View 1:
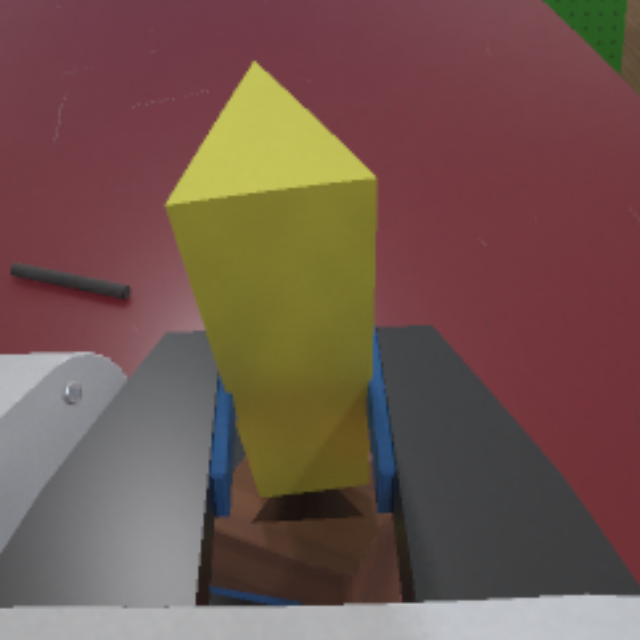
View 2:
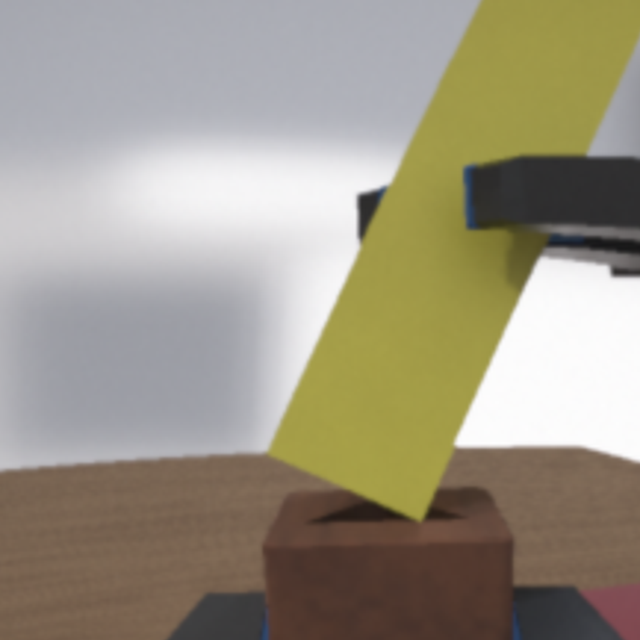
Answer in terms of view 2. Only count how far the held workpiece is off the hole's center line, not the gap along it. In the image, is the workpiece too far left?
Yes

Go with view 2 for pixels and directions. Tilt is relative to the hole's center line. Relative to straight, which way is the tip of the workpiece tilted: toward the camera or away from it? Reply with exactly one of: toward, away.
toward

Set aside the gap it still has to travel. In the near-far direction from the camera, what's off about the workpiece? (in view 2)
It's too near the camera.

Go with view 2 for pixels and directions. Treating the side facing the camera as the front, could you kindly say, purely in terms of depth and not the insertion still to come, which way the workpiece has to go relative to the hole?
Toward the back

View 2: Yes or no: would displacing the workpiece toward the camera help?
No

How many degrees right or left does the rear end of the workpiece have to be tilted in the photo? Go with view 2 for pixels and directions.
26° left.
